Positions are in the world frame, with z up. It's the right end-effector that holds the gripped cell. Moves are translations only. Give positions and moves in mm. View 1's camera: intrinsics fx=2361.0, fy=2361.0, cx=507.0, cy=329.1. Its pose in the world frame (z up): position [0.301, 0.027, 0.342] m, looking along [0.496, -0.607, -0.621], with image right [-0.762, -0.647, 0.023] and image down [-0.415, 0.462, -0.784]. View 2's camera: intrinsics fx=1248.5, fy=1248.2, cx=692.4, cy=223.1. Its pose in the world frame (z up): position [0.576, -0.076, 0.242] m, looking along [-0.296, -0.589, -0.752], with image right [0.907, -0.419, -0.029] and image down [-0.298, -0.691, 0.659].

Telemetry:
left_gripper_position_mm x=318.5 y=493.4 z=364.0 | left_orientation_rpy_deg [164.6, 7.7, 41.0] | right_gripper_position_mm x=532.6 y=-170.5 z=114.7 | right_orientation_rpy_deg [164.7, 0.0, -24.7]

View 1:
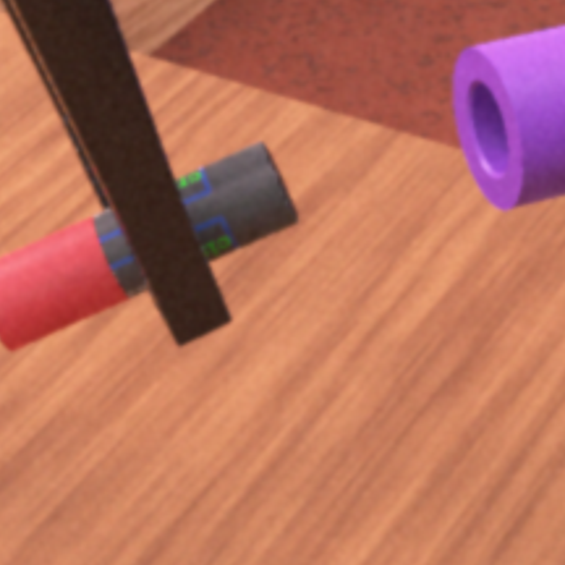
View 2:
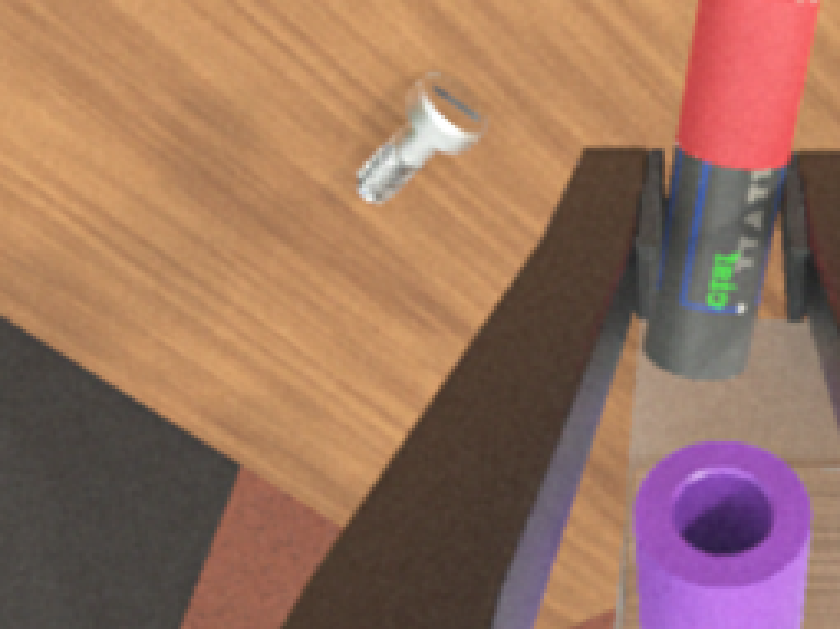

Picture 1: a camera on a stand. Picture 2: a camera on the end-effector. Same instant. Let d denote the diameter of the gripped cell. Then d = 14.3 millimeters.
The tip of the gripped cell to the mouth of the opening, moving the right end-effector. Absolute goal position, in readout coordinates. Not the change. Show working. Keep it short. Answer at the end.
Now at x=532.6 y=-170.5 z=114.7
Move by x=-11.8 y=-35.8 z=-2.6
x: 532.6 - 11.8 = 520.8
y: -170.5 - 35.8 = -206.3
z: 114.7 - 2.6 = 112.1
Answer: x=520.8 y=-206.3 z=112.1
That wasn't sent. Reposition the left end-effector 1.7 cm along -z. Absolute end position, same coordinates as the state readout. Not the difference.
x=318.5 y=493.4 z=347.0
